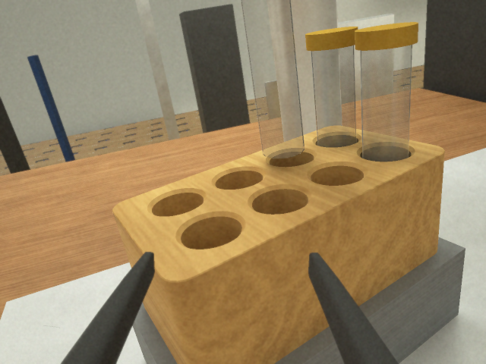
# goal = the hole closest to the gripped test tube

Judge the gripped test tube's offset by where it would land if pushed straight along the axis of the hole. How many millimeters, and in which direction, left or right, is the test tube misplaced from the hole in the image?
4.4 mm, left
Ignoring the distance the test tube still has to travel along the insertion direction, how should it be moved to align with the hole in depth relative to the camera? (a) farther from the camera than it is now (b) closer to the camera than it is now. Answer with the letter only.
a
